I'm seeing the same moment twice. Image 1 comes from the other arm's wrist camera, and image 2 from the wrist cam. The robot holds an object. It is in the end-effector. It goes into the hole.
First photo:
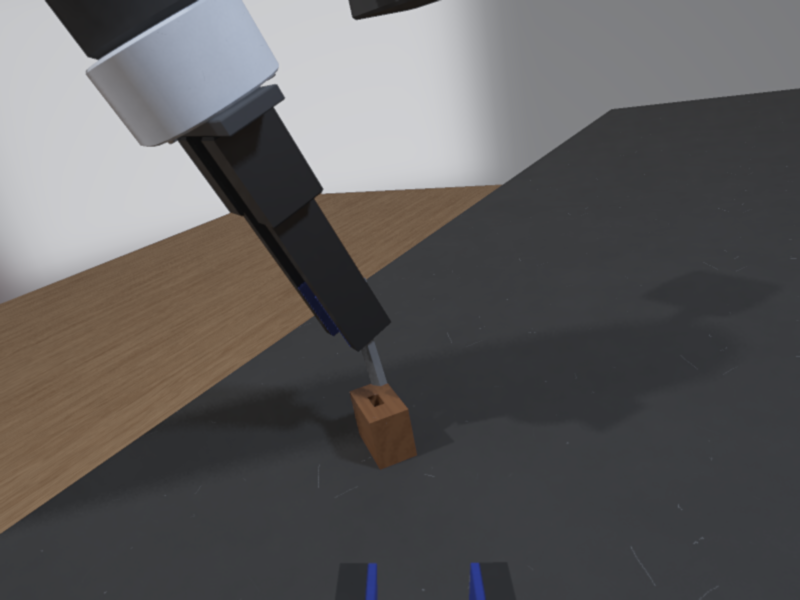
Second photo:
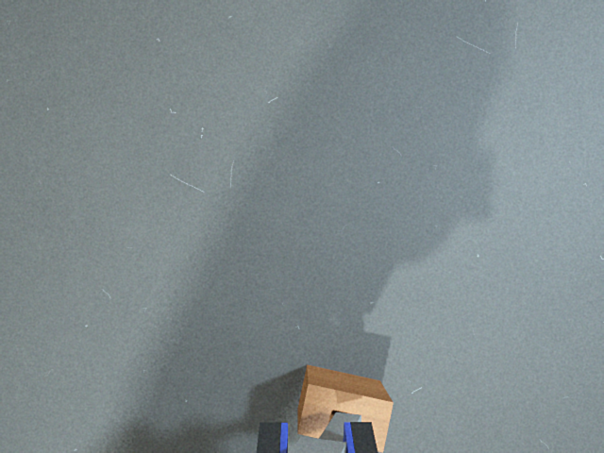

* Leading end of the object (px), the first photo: (379, 384)
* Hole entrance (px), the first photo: (375, 400)
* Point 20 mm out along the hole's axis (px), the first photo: (368, 366)
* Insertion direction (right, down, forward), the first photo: [0.17, 0.91, 0.38]
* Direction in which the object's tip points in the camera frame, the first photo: [0.29, 0.95, 0.10]
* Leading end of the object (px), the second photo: (348, 419)
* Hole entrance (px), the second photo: (344, 419)
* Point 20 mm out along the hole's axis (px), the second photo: (350, 442)
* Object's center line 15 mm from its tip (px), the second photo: (340, 433)
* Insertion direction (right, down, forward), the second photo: [-0.01, 0.04, 1.00]
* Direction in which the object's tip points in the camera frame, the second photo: [0.30, 0.08, 0.95]
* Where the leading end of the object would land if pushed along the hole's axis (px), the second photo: (346, 410)
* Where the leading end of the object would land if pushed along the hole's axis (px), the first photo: (382, 397)

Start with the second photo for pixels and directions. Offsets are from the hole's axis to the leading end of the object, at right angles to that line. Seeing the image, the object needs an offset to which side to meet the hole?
The left

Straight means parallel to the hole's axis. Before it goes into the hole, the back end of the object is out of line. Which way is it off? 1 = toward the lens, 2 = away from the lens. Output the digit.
1

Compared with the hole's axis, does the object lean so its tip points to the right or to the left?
Right

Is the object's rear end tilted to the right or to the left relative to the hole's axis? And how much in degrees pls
16.3 degrees left

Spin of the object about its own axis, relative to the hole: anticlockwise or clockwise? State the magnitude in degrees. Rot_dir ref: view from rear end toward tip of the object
12.5 degrees anticlockwise

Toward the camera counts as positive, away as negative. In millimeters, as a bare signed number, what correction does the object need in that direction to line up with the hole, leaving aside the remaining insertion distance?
-3.2

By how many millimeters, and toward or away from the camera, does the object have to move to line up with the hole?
3.2 mm away from the camera.
